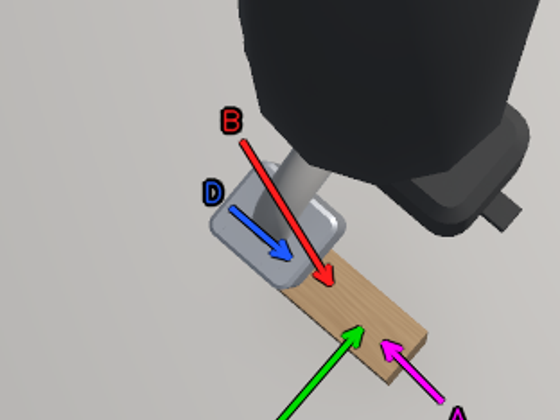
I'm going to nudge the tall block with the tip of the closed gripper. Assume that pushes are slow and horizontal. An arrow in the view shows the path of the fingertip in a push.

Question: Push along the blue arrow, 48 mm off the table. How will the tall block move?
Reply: It slides along with almost no turn.
